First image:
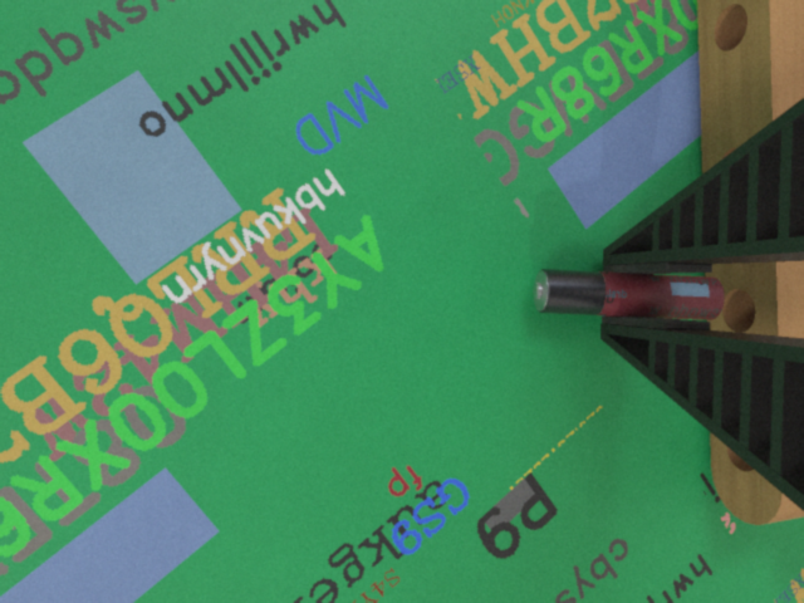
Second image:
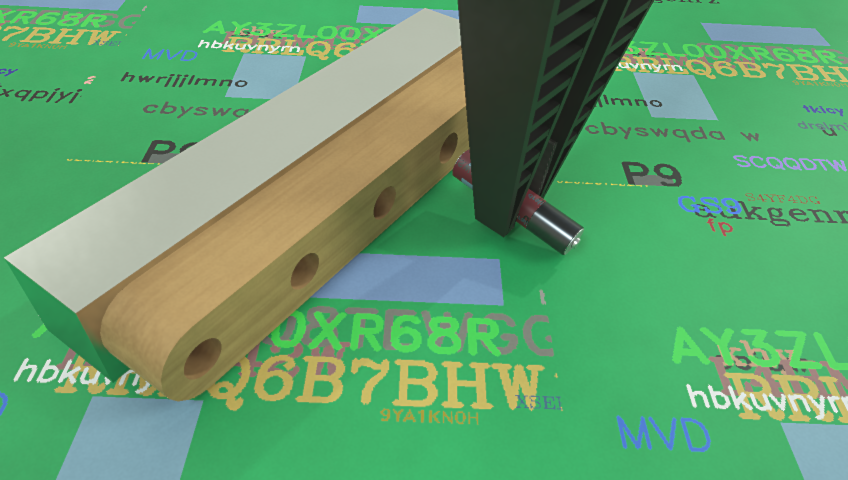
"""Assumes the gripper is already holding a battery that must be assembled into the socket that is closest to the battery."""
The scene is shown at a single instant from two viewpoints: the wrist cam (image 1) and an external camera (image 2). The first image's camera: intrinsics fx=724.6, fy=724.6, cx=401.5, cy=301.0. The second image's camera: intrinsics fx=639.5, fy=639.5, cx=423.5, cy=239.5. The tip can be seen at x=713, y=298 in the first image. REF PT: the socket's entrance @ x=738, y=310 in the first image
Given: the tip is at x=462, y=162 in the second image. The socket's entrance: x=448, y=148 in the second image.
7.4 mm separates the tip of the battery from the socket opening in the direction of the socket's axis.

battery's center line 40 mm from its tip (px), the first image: x=556, y=291
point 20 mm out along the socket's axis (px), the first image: x=670, y=315
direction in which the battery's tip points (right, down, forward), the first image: [0.99, 0.04, 0.15]
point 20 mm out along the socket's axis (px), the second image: x=501, y=171
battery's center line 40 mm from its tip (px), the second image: x=563, y=234
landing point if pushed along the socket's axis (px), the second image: x=443, y=153
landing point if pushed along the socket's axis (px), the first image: x=737, y=297
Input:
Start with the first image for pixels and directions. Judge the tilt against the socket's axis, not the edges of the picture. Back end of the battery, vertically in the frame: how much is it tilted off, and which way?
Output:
6°, up
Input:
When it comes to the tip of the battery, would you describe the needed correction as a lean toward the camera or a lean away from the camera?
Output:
Away
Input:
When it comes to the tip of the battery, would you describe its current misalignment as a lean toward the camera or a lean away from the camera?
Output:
Toward
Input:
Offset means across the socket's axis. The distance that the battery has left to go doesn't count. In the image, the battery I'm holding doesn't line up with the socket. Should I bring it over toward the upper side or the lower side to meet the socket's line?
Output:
lower
